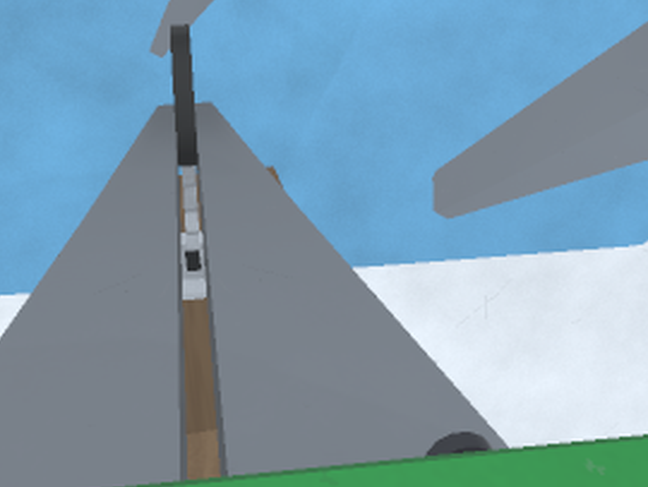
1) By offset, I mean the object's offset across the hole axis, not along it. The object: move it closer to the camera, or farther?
Farther
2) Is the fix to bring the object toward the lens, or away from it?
Away from the lens, 4 mm.
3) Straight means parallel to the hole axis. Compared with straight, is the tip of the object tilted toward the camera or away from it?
The tip is tilted 4° toward the camera.
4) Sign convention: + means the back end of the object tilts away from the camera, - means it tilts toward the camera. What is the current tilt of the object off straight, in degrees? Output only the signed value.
+4
